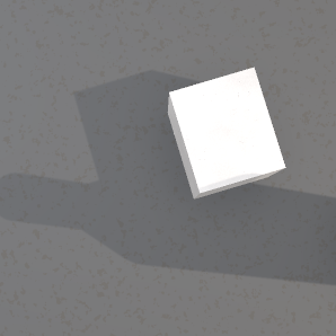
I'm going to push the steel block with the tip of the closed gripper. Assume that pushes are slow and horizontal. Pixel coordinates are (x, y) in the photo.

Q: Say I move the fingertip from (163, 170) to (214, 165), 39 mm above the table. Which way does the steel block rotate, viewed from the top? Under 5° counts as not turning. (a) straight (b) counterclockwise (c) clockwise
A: b
